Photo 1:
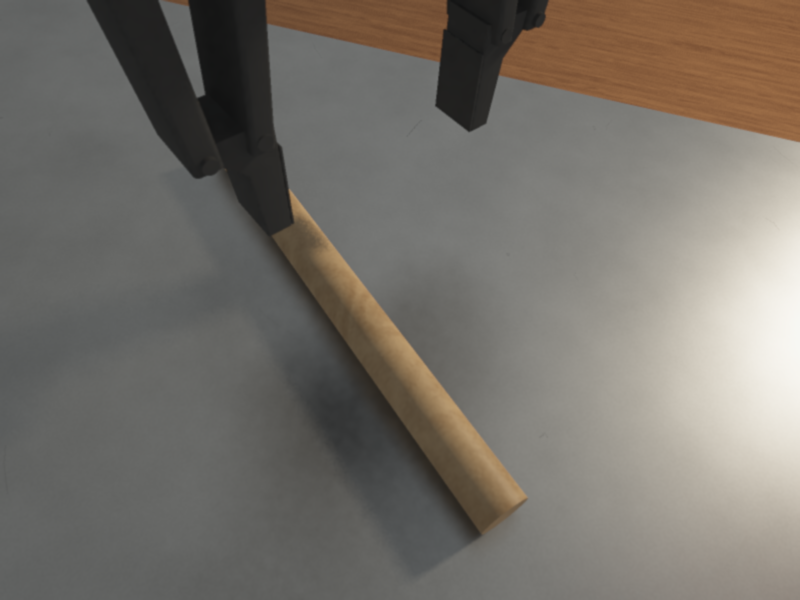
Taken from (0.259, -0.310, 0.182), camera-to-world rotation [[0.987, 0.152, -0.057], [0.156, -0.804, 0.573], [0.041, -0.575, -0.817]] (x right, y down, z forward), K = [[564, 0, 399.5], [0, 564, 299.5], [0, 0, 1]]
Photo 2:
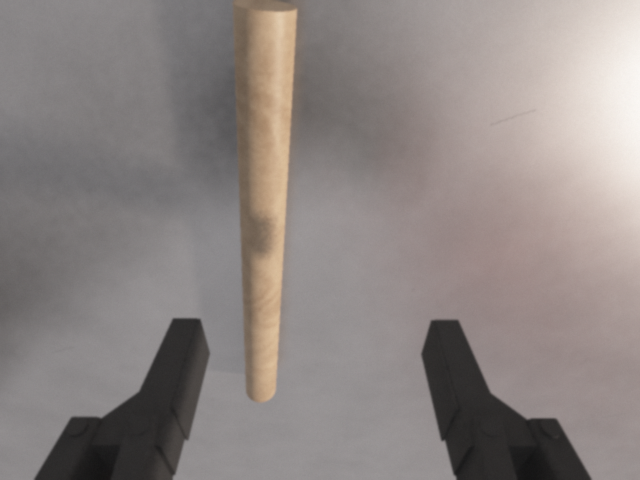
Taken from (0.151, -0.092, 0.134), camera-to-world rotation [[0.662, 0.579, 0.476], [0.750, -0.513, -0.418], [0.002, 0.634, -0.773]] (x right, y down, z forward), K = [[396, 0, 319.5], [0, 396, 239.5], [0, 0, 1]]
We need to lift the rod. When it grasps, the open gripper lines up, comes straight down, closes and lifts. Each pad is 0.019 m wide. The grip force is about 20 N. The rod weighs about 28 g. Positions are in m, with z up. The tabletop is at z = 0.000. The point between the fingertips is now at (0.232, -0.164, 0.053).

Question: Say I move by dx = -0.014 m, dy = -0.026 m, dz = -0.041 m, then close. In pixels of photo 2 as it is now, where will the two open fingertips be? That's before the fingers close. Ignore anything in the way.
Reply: (162, 266) and (335, 268)

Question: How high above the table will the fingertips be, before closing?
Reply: 0.012 m

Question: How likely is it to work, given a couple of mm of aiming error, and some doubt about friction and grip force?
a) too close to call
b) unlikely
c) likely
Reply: a

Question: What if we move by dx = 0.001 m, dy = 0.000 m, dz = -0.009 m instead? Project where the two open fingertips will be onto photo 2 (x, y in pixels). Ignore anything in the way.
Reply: (213, 315) and (421, 316)

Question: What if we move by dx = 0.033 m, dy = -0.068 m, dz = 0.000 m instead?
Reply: (169, 434) and (333, 435)

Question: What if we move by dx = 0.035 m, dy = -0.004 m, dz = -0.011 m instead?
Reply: (276, 357) and (458, 358)

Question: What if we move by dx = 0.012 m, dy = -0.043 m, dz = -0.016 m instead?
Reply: (172, 359) and (345, 360)

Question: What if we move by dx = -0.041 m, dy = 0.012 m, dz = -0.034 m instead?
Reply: (151, 182) and (368, 183)

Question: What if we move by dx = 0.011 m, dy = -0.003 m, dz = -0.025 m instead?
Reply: (238, 299) and (421, 301)

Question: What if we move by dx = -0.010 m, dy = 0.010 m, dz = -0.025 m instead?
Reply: (216, 254) and (419, 255)
